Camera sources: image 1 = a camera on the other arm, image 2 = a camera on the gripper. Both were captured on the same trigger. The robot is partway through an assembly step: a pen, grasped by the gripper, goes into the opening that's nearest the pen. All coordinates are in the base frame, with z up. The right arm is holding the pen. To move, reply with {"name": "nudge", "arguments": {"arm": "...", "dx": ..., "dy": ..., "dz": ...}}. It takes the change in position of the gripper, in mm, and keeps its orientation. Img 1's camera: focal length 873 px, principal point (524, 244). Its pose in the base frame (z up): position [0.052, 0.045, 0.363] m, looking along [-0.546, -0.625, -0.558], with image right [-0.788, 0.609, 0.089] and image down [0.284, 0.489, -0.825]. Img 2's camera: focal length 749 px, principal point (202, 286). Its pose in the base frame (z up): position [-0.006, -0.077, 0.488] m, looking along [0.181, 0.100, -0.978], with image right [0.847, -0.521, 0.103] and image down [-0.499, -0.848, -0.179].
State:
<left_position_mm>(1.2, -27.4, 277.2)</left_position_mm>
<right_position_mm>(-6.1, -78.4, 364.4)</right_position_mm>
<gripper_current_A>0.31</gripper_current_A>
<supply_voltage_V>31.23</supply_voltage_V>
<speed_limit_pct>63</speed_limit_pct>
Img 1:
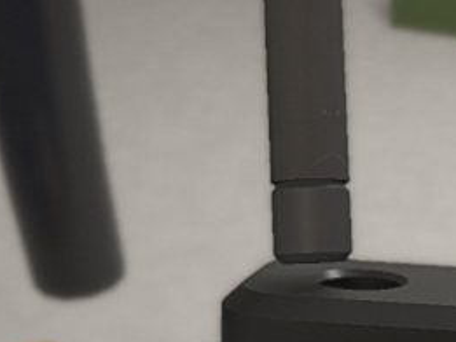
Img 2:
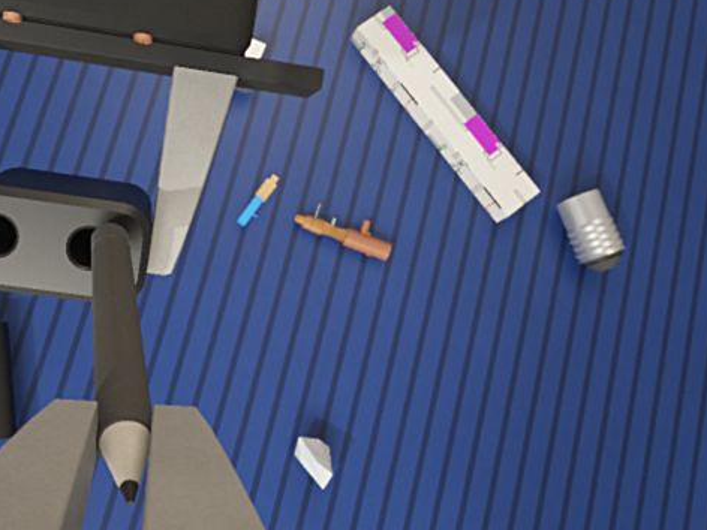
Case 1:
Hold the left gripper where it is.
{"name": "nudge", "arguments": {"arm": "left", "dx": 0.0, "dy": 0.0, "dz": 0.0}}
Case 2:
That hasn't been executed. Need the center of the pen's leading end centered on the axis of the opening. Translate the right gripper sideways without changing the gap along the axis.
{"name": "nudge", "arguments": {"arm": "right", "dx": -6.2, "dy": 0.6, "dz": -1.4}}
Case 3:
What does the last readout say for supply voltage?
31.23 V
